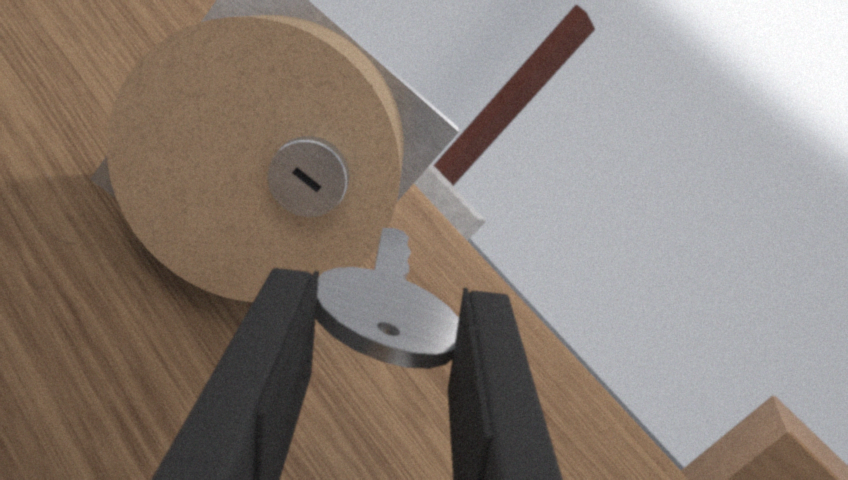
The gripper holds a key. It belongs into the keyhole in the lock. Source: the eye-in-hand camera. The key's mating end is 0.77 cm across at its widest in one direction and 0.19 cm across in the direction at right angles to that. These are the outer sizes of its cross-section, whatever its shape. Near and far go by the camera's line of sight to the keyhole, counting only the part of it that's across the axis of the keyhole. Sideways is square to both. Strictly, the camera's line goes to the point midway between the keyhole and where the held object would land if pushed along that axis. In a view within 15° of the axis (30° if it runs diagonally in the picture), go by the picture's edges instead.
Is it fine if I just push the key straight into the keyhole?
No. Roll the key 20° clockwise, as seen from its tail end. Move the key 24.8 mm to the left and 0.7 mm toward the viewer. Then guide it straight in.
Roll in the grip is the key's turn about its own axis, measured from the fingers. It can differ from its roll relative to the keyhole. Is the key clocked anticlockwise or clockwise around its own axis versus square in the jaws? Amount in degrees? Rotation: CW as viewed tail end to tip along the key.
clockwise, 14°
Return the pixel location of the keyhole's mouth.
[306, 179]
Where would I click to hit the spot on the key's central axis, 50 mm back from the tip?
[385, 334]
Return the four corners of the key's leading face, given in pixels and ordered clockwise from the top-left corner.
[394, 227], [403, 231], [400, 238], [391, 235]
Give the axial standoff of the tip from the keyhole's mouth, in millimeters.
12.7 mm
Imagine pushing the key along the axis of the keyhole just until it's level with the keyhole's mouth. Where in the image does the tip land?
[399, 216]
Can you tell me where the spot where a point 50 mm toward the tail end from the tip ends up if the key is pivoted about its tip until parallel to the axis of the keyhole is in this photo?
[385, 334]
